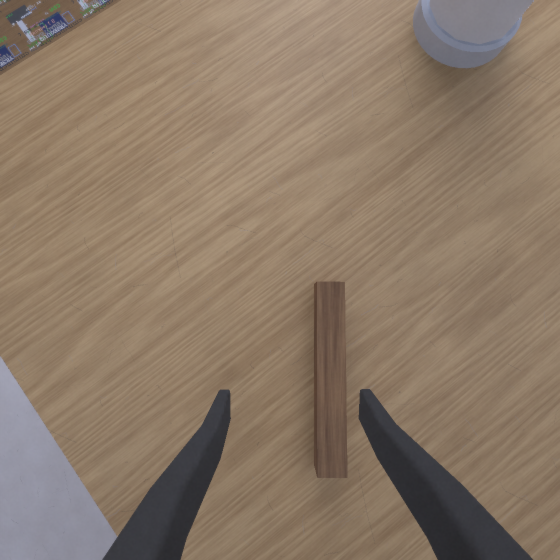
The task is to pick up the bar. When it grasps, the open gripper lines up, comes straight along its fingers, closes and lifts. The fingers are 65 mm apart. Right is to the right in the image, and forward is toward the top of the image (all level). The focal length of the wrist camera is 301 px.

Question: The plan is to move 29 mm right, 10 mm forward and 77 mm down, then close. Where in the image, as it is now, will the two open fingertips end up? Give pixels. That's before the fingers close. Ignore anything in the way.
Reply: (283, 361) and (368, 361)

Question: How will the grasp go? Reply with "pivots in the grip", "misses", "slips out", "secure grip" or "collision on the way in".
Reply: secure grip
